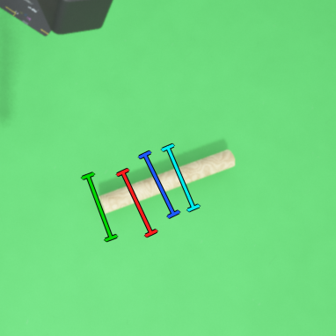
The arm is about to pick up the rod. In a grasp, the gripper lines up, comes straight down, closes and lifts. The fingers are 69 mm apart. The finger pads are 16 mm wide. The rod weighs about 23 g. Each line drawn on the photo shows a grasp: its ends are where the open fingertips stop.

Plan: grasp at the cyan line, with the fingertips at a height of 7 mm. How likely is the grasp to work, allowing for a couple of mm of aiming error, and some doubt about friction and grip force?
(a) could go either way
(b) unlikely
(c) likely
c
